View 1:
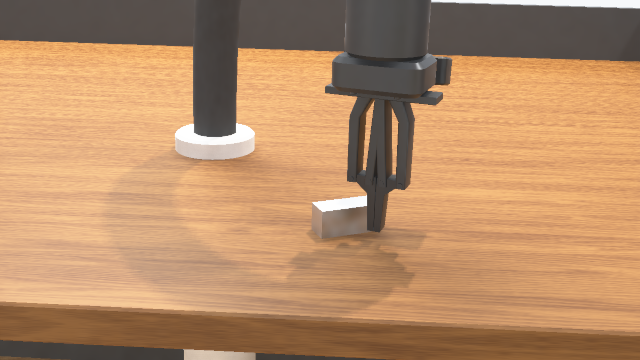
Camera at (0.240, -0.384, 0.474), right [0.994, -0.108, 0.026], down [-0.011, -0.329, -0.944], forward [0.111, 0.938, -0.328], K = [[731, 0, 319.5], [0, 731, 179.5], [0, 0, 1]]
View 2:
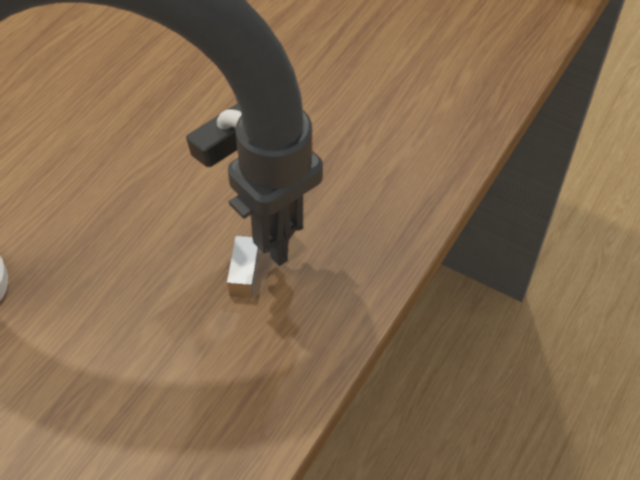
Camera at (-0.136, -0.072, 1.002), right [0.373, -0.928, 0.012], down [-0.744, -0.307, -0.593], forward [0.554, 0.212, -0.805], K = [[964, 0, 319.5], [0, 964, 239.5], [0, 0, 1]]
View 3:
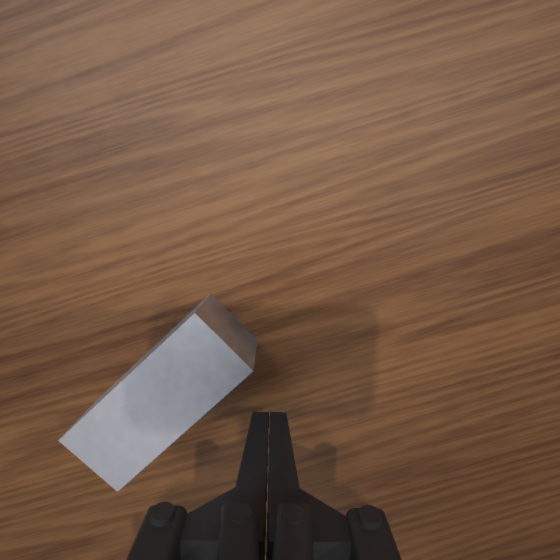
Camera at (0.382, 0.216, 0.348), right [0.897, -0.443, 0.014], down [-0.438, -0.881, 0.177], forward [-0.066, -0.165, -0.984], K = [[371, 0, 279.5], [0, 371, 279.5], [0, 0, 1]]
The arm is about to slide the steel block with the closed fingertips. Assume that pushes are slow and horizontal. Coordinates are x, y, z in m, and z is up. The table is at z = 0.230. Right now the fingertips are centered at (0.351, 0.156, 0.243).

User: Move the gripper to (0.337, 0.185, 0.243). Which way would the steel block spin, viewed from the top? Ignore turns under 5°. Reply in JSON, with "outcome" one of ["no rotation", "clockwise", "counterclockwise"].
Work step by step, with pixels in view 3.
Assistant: The push goes from (268, 432) to (186, 375).
In view 3, it goes mostly left.
The center of mass is at (167, 385).
The push's line passes above the center of mass.
Pushing left, above the center of mass, turns it counterclockwise.
Answer: {"outcome": "counterclockwise"}
